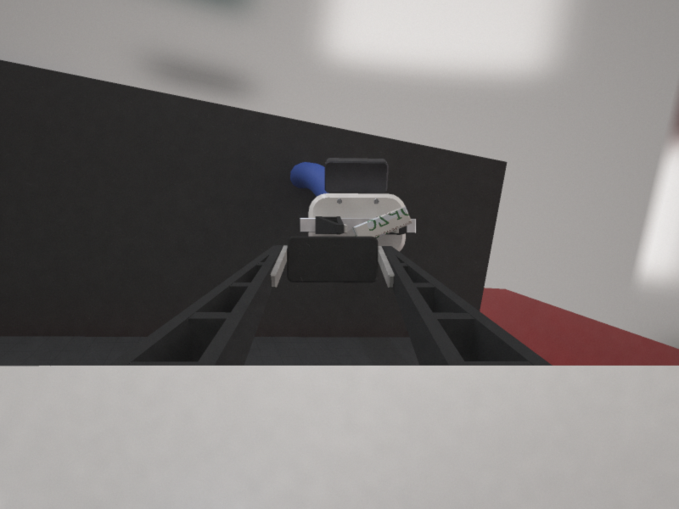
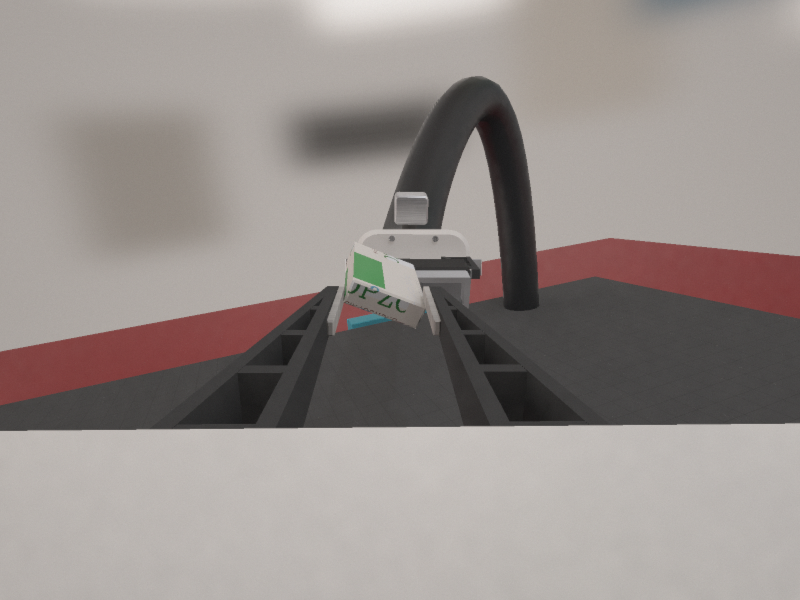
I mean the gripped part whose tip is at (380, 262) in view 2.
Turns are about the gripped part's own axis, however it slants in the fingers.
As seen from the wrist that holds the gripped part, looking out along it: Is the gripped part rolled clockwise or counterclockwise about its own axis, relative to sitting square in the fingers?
clockwise
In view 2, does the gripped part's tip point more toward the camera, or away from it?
away
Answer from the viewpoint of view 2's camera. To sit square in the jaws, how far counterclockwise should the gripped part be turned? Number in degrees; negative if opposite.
23
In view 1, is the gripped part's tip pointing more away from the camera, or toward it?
toward
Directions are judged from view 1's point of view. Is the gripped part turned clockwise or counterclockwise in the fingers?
counterclockwise
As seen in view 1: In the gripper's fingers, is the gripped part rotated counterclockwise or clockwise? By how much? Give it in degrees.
counterclockwise, 23°
